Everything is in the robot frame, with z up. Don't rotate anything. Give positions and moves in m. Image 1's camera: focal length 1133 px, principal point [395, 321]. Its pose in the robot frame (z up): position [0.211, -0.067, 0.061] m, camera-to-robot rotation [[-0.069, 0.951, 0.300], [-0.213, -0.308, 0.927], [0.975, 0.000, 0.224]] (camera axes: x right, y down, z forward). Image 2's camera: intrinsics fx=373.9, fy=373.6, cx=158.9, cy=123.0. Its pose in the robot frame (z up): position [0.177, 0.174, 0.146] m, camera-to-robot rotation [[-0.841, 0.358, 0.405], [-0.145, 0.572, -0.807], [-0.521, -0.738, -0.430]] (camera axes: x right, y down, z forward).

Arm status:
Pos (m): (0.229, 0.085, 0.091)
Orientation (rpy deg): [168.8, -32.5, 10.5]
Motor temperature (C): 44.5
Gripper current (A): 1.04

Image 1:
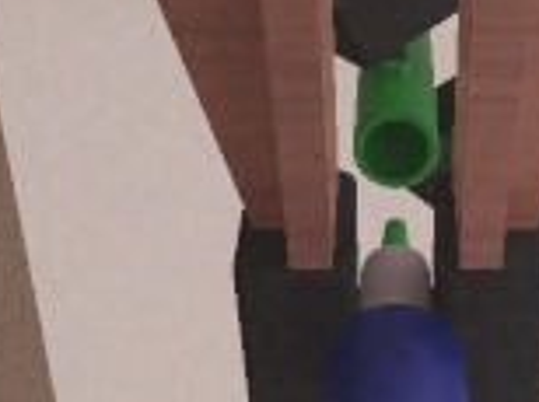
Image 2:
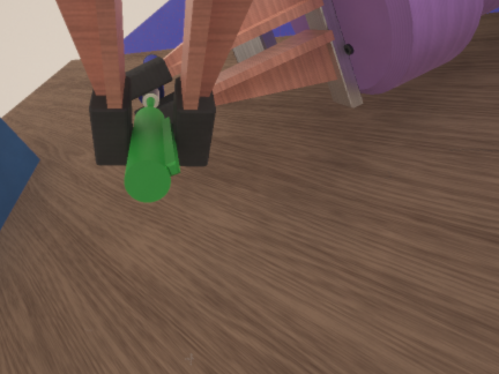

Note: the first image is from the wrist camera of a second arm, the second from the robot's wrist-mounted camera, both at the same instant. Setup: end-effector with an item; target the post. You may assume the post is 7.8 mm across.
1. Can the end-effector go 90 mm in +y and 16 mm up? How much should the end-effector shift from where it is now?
(0.000, 0.090, 0.016)
